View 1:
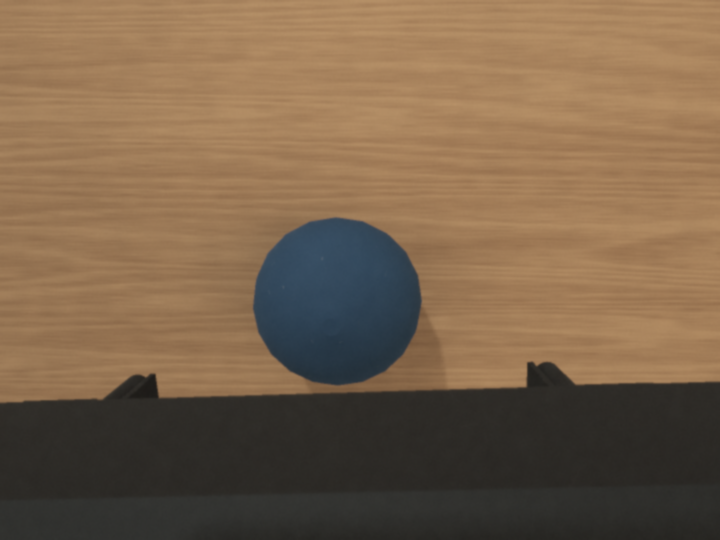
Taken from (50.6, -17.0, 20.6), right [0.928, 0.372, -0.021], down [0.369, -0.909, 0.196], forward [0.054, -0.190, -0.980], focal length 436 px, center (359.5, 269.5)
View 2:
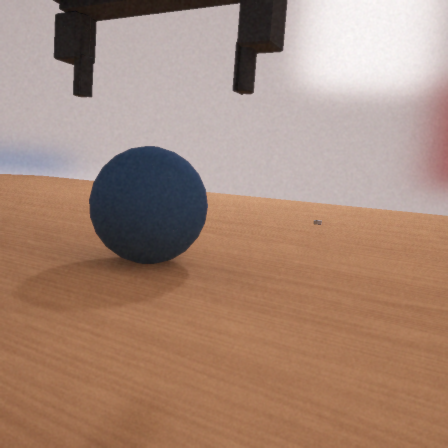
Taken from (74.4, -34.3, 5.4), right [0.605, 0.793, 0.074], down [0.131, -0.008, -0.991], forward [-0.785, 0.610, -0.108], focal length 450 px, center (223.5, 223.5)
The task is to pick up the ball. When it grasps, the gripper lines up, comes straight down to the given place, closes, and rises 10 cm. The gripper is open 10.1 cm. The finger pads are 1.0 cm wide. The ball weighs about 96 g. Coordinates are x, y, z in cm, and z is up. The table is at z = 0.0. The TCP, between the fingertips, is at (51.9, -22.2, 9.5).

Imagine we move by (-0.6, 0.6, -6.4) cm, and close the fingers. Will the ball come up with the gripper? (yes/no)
yes

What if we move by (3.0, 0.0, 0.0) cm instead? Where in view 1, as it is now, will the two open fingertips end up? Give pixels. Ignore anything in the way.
(258, 426) and (624, 416)

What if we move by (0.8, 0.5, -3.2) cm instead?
(228, 342) and (520, 333)

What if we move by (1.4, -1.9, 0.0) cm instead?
(185, 462) and (540, 453)

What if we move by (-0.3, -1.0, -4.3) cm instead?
(197, 356) and (465, 347)

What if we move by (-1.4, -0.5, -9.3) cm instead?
(218, 299) and (426, 292)

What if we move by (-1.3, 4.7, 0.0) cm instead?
(162, 211) and (563, 194)

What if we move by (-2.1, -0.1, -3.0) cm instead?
(140, 328) and (437, 318)
